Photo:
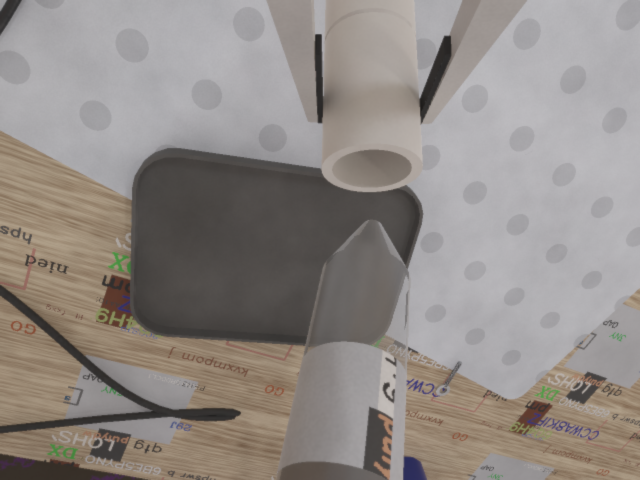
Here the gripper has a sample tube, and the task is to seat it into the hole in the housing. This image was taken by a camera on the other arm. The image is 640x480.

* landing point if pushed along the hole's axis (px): [371, 172]
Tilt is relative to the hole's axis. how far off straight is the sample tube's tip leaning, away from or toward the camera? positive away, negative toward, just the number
+28°
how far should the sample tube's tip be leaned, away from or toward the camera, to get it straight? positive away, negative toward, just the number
-28°
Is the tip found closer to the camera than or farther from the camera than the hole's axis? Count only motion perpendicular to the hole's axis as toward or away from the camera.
farther
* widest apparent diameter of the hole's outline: 79 px
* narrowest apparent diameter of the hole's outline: 38 px
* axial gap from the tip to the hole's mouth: 18 mm
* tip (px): [372, 227]
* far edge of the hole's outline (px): [371, 187]
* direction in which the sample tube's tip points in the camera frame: [0.16, -0.68, 0.71]
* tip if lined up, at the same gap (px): [372, 225]
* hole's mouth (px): [371, 170]
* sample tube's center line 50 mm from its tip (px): [353, 372]
